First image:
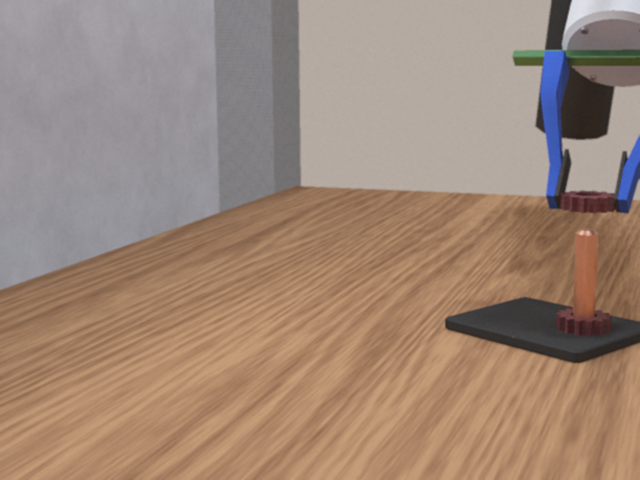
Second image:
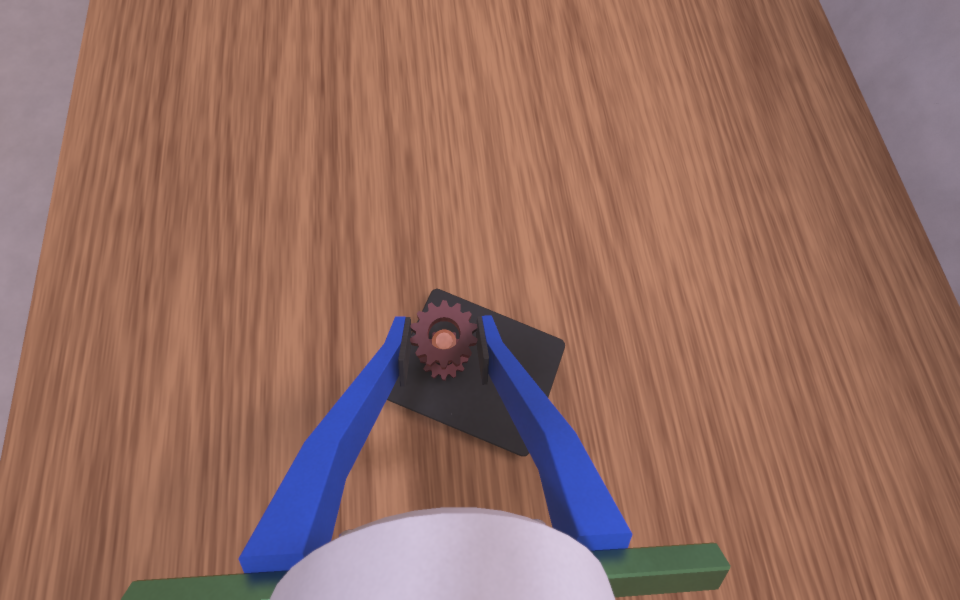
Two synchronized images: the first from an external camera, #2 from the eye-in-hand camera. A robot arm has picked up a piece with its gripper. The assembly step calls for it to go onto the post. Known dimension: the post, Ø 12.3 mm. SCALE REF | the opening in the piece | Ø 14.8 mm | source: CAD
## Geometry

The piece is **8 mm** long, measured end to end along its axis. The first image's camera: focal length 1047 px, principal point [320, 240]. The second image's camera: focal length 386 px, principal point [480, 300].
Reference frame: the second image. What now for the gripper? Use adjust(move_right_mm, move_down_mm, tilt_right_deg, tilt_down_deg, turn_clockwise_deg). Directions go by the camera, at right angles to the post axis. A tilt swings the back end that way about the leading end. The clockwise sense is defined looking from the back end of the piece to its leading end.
adjust(0.0, 0.0, 0, 0, 0)
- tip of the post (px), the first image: [587, 229]
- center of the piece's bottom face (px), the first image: [588, 209]
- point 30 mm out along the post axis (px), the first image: [589, 176]
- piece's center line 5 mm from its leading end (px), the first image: [588, 200]
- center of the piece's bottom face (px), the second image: [444, 336]
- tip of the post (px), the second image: [444, 340]
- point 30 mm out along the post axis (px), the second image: [444, 328]
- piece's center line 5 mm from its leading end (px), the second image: [444, 334]
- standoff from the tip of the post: 11.8 mm
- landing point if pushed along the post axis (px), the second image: [444, 340]
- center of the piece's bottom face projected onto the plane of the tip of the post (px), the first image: [587, 229]
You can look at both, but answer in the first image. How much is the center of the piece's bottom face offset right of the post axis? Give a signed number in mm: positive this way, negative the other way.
0.0
